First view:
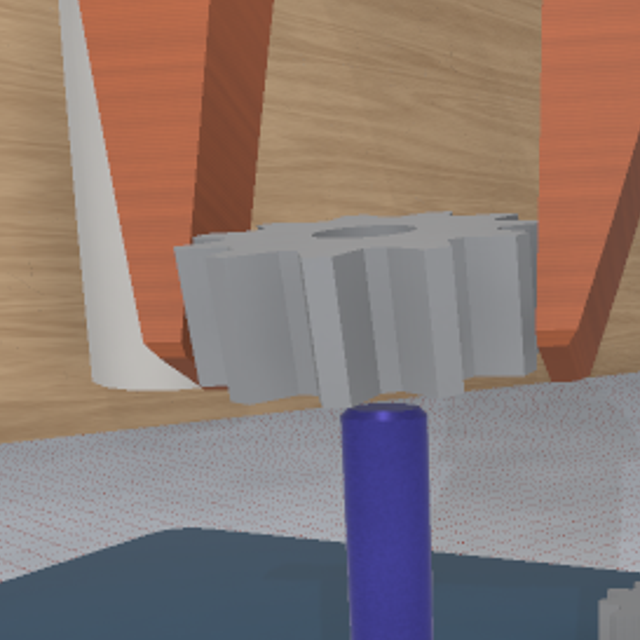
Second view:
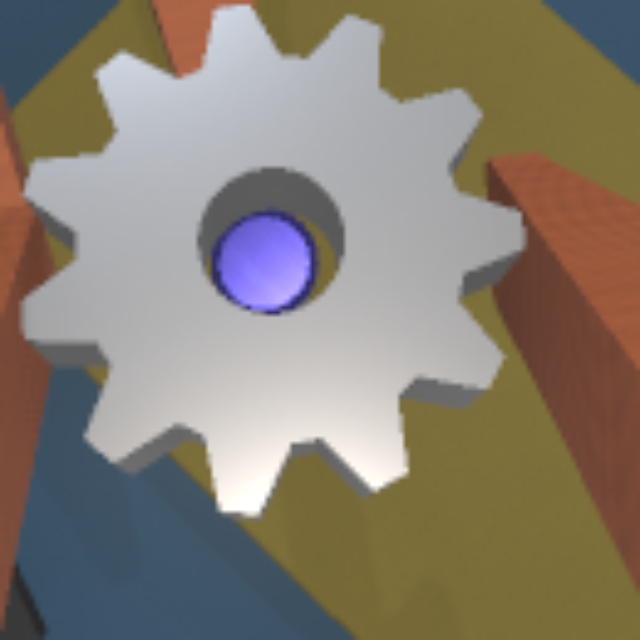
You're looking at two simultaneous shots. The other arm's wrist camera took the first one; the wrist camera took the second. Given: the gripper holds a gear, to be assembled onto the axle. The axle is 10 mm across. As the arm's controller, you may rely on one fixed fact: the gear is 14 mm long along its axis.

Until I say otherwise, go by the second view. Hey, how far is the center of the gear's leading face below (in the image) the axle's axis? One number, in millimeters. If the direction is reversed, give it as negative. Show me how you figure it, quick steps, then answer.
Lower end at [272, 275], axle at [264, 262]
Gap along the axis ≈ 5.3 mm
Pushed straight on, it lands at [273, 276]
Its miss has a component of 14.0 px toward the bottom of the picture
Scale that way ≈ 11.24 px/mm
Offset = 14.0 / 11.24 = 1.2 mm
=> 1.2
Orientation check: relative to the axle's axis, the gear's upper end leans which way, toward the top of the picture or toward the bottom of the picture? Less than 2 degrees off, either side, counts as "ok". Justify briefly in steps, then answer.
Lower end at [272, 275]
10 mm back along its center line: [271, 251]
If it were straight, that would be at [269, 271]
The difference has a component of 20.7 px toward the top of the picture
At about 12.7 px/mm, that's 20.7 / 12.7 = 1.6 mm
Its upper end leans asin(1.6 / 10) = 9° that way, so its lower end points toward the bottom of the picture
=> Up
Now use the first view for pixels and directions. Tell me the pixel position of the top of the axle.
[384, 407]
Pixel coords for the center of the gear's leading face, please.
[379, 360]
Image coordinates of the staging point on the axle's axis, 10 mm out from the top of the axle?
[380, 318]
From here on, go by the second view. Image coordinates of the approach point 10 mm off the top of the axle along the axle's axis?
[261, 258]
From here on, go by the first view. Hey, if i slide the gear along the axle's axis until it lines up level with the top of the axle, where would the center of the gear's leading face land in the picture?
[381, 405]
